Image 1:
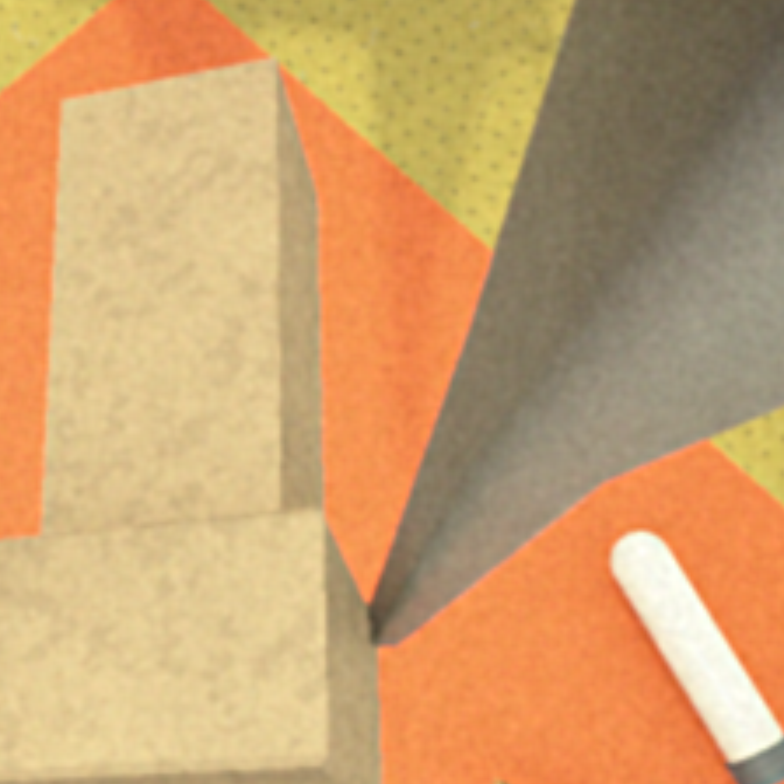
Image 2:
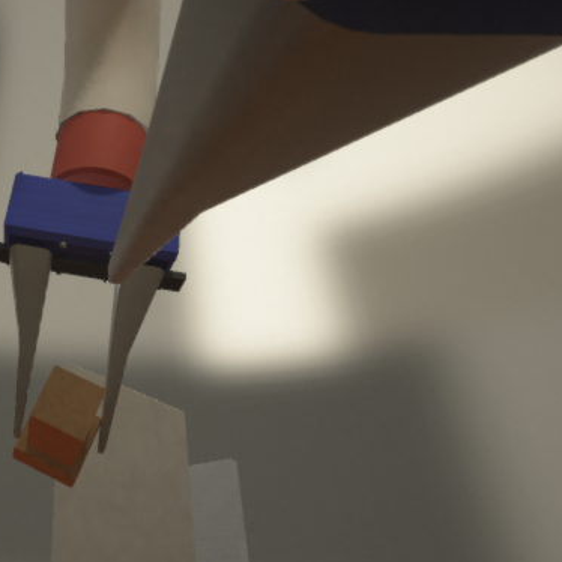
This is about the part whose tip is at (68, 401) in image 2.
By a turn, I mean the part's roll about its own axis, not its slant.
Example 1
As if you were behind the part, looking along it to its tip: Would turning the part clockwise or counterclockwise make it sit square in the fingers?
clockwise
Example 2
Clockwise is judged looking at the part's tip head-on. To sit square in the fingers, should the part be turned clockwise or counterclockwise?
counterclockwise
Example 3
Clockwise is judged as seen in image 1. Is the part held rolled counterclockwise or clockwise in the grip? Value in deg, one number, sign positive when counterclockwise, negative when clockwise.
17
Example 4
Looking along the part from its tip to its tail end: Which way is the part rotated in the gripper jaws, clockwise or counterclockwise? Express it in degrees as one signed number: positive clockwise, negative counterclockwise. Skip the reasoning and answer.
17
